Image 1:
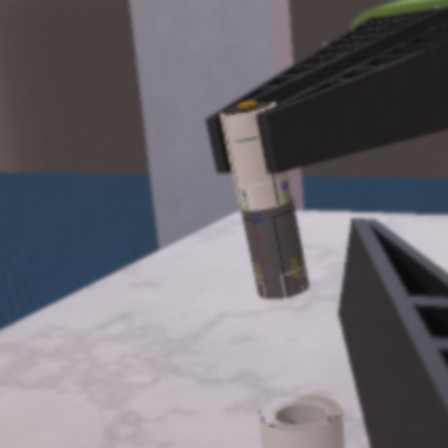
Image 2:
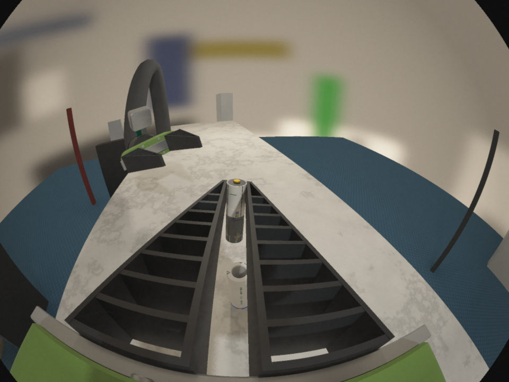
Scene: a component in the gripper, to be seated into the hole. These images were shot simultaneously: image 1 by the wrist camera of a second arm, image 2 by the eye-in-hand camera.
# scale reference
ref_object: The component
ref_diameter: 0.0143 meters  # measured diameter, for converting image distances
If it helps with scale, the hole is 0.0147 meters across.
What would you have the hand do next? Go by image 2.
Tilt the component's tail end 4 degrees left and 5 degrees towards the camera, pivoting on its bottom. Shift the component 2.9 mm right and 6.6 mm towards the camera. Then guide it straight in.
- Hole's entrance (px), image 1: (300, 412)
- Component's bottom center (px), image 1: (284, 291)
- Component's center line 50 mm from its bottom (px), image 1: (247, 108)
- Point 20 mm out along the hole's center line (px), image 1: (295, 347)
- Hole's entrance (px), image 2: (239, 271)
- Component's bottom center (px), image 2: (234, 238)
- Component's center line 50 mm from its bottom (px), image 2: (236, 182)
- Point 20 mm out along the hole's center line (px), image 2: (238, 258)
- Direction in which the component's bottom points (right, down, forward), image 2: [-0.08, 0.90, 0.43]
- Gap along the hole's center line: 38.9 mm
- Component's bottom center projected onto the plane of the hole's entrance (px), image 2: (235, 266)
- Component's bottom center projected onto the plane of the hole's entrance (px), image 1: (295, 423)
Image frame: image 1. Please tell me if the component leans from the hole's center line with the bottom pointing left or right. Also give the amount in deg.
Right, 6 degrees
